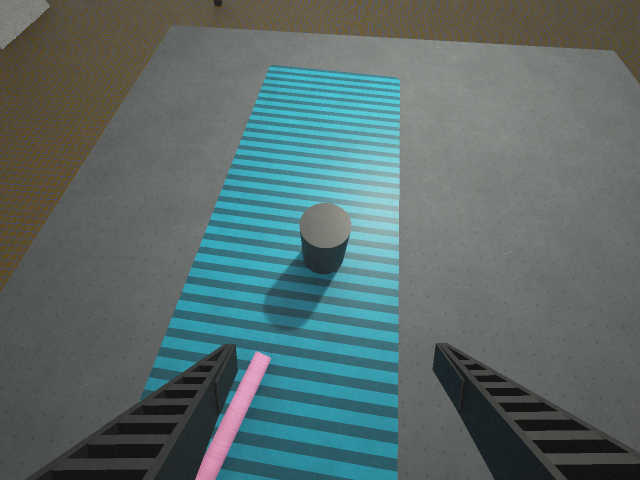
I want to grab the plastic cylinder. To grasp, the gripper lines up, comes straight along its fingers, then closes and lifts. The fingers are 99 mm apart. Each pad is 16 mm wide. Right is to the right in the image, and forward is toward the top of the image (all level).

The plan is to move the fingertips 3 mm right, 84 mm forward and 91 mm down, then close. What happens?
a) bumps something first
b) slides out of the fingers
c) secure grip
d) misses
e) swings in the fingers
b

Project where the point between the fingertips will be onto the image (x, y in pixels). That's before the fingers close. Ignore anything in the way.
[330, 264]

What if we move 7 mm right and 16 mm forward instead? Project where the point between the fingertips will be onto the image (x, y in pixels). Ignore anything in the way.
[348, 324]

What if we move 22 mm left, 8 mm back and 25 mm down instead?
[295, 373]

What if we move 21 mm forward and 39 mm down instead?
[331, 323]
